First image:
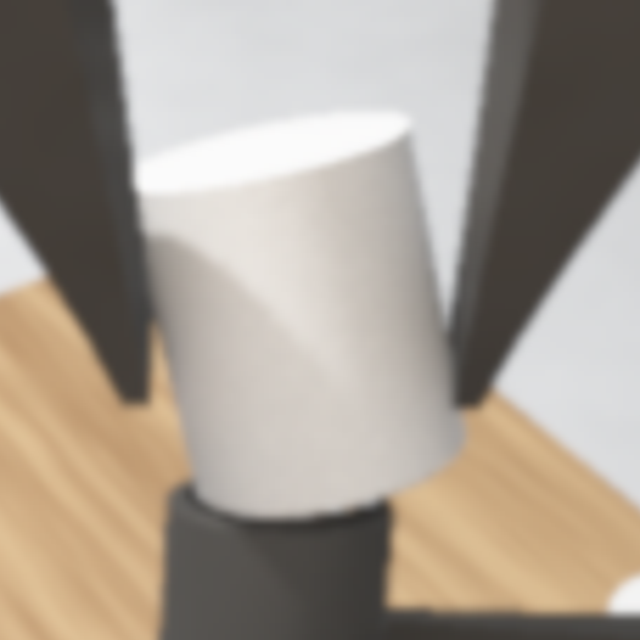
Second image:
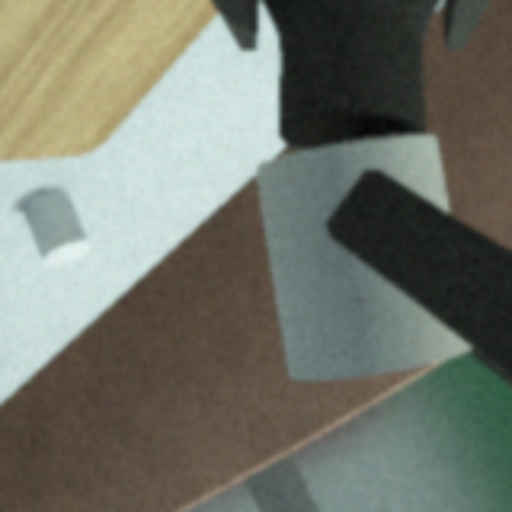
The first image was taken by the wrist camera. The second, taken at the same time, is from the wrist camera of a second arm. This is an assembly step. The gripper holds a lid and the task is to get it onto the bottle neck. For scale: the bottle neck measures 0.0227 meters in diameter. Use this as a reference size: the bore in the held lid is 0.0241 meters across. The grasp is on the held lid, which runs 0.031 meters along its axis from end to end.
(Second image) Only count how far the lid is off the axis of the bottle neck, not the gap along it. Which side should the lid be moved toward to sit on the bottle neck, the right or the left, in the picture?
right

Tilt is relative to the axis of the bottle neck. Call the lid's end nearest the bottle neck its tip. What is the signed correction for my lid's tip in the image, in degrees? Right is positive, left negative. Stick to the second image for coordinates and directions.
9°

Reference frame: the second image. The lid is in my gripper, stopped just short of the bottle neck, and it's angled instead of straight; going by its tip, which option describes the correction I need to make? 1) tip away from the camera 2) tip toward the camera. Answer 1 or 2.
1

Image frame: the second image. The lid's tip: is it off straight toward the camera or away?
Toward, by 14°.

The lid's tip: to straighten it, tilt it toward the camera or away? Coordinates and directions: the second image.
Away, by 14°.

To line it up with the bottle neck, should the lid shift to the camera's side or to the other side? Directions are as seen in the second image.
the other side
